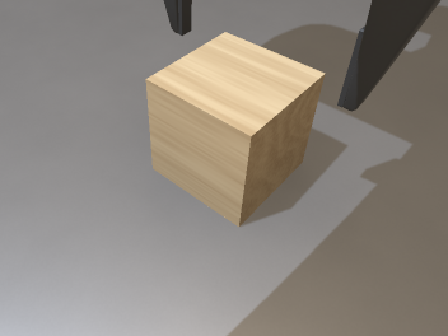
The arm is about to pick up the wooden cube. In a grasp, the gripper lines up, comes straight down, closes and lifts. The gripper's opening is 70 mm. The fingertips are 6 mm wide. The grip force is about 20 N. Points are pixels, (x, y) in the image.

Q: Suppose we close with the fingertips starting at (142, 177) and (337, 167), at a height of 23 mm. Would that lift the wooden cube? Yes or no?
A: No
